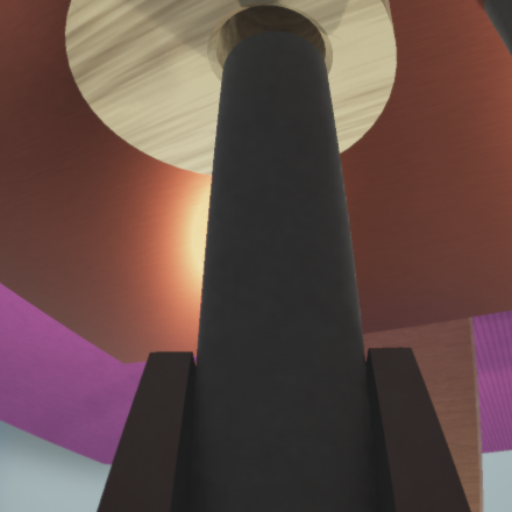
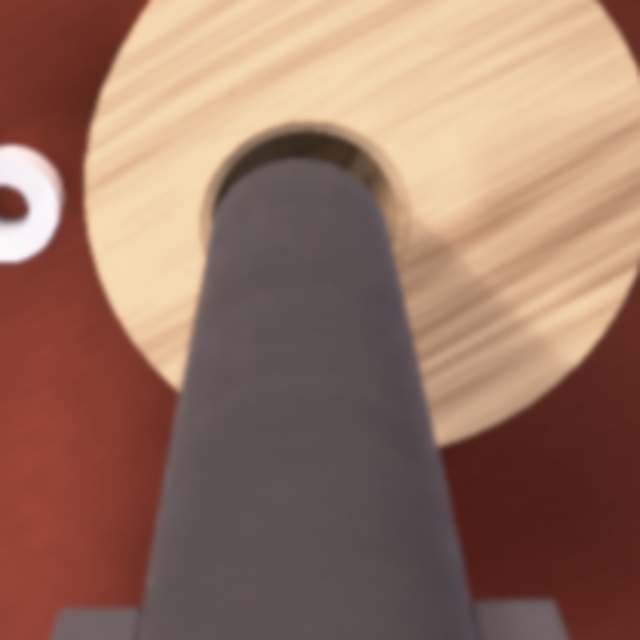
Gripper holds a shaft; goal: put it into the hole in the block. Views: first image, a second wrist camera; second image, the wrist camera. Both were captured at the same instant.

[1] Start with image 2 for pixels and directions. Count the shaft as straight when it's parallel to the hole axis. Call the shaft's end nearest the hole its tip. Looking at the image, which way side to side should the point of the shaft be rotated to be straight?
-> Left

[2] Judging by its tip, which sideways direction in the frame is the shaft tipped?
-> Right

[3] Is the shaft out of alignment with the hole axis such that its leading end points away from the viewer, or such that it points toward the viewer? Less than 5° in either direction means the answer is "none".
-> none

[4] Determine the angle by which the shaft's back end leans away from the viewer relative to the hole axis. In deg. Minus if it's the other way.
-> 3

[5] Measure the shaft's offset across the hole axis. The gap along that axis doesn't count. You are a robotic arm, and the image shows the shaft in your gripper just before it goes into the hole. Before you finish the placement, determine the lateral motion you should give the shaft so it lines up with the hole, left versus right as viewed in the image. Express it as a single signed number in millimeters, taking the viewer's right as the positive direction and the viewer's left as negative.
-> +2 mm
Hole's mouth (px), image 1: (269, 56)
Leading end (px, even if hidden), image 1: (274, 72)
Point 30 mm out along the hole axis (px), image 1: (258, 128)
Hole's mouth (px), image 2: (306, 225)
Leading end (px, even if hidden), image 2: (299, 239)
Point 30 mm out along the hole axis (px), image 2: (330, 288)
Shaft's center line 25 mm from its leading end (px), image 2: (300, 309)
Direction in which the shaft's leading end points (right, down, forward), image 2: [0.01, -0.56, 0.83]
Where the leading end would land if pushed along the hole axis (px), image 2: (294, 226)
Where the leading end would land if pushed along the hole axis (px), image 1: (276, 56)
